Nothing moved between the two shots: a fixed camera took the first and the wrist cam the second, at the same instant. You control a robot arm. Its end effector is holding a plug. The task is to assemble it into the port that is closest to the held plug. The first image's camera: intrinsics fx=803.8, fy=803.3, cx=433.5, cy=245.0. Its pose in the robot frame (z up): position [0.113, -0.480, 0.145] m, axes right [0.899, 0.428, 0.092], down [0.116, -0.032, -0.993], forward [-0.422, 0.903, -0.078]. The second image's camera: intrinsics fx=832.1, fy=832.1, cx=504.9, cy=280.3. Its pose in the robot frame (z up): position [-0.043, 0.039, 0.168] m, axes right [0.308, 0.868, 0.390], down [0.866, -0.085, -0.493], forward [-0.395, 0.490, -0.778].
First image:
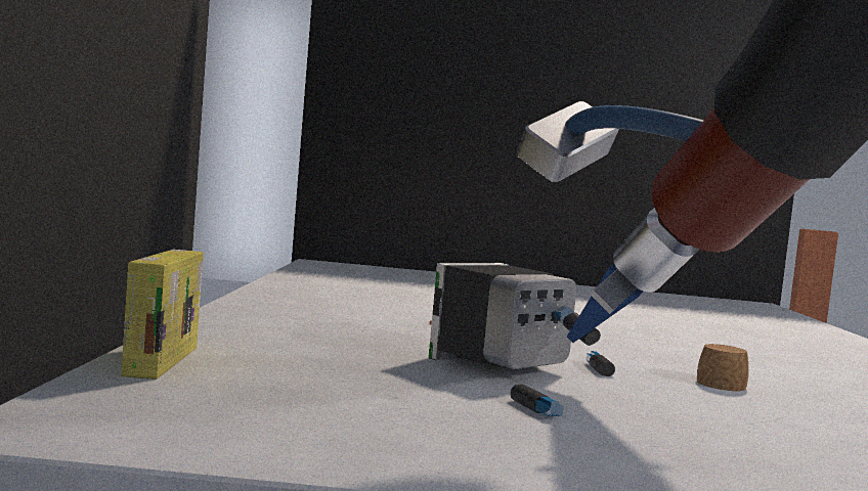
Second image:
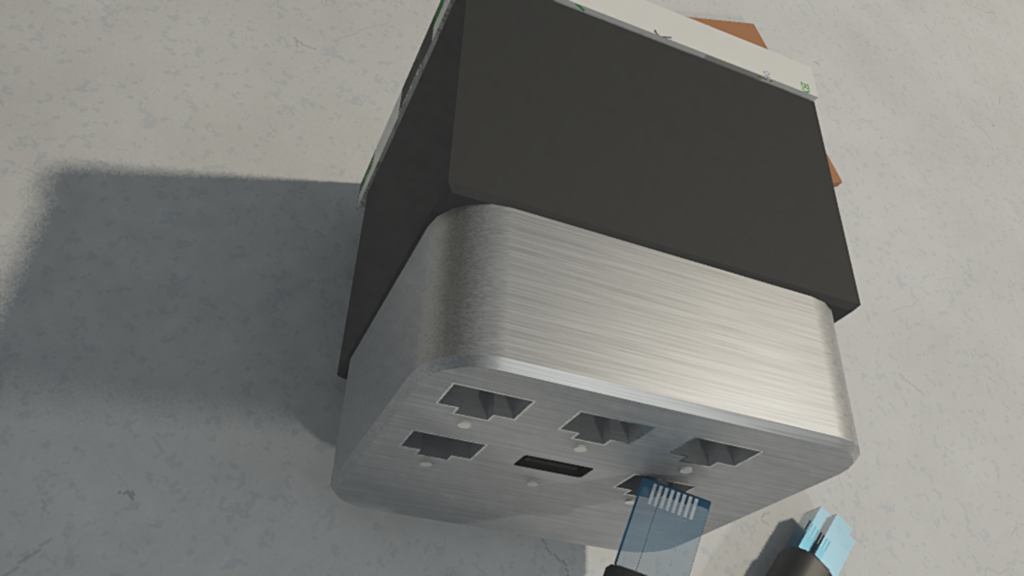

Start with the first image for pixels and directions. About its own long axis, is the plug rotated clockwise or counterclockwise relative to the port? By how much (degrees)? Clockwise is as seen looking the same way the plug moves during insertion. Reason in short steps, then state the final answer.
Across its leading end, its midline runs from (553, 314) to (566, 308)
Matched to the port, that would run from (553, 310) to (565, 311)
So it's rolled about 30° counterclockwise
Final answer: 30° counterclockwise
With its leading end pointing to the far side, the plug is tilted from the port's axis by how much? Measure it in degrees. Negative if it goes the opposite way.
12
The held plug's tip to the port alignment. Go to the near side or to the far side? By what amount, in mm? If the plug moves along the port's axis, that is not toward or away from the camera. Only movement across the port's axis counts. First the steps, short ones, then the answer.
The first image: leading end at (559, 311), port at (555, 316)
The second image: leading end at (676, 493), port at (654, 486)
Let g be the gap along the axis, d the offset away from the first image's camera, and s the offset downward in the first image
s ≈ -4.8 mm
In the first image it looks 2.1 mm out along the axis: 0.79 g + 0.61 d = 2.1
In the second image it looks 3.4 mm across the axis (right is positive): 0.73 d - 0.69 s = 3.4
Solving: g = 2.6 mm, d = 0.1 mm
Final answer: 0.1 mm to the near side
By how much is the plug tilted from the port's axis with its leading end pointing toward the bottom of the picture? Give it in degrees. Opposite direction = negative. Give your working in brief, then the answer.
Leading end at (559, 311)
30 mm back along its center line: (581, 328)
If it were straight, that would be at (591, 318)
The difference has a component of 12.3 px toward the bottom of the picture
At about 1.33 px/mm, that's 12.3 / 1.33 = 9.2 mm
Its tail end leans asin(9.2 / 30) = 18° that way, so its leading end points toward the top of the picture
Final answer: -18
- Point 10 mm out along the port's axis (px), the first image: (566, 318)
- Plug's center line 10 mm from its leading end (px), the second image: (657, 550)
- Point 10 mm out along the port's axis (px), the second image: (658, 544)
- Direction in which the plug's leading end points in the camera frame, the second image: [0.38, -0.84, 0.38]
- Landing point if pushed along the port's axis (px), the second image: (675, 479)
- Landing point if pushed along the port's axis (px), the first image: (557, 310)
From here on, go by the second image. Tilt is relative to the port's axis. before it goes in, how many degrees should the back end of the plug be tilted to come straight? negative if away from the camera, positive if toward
+5°
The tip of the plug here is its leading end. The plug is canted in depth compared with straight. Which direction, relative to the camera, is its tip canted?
Toward the camera
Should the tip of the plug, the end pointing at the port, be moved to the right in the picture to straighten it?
No
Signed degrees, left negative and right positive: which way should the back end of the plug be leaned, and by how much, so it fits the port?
+21°
